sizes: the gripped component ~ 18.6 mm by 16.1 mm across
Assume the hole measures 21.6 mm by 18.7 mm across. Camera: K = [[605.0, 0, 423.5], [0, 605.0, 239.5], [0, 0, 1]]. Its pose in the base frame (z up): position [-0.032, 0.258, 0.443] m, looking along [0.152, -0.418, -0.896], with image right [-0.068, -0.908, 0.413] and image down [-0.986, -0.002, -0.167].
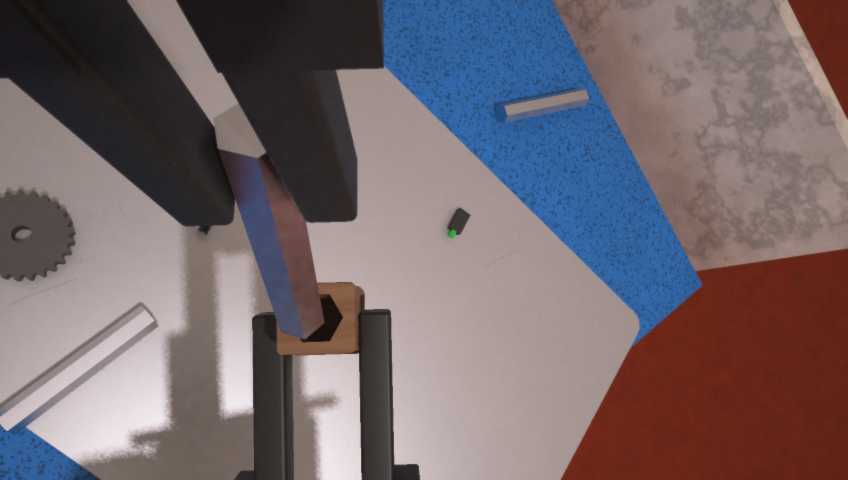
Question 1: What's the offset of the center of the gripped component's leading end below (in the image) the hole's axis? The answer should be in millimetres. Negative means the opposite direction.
-0.1
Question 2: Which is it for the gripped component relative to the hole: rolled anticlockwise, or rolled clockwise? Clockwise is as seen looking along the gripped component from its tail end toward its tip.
clockwise
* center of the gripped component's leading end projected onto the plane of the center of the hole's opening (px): (305, 317)
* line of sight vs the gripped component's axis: 26°
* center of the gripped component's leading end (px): (300, 316)
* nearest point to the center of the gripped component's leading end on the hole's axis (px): (311, 316)
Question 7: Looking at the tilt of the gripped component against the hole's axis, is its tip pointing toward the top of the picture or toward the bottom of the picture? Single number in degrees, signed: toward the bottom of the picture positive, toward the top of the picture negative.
+23
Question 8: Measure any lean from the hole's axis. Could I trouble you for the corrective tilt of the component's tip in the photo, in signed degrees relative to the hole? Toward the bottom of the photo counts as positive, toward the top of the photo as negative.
-23°
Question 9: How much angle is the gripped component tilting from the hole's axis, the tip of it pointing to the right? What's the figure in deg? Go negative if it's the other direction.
-1
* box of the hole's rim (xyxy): [290, 294, 341, 342]
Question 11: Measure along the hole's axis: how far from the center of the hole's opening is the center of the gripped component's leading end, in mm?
Can't tell exactly from nearly end-on: roughly 9 to 35 mm. A look from the side would settle it.
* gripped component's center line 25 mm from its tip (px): (292, 285)
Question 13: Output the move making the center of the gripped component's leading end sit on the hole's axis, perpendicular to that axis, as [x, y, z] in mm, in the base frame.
[-0.3, -3.6, 1.5]
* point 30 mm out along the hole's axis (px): (304, 315)
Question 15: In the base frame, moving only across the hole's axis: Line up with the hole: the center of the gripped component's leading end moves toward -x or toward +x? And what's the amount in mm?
0.3 mm -x
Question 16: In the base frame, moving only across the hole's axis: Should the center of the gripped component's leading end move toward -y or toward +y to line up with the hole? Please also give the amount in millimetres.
3.6 mm -y
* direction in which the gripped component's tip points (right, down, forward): [-0.06, 0.53, 0.85]
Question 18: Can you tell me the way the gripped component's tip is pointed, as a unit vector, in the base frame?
[-0.39, -0.30, -0.87]
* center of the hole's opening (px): (315, 317)
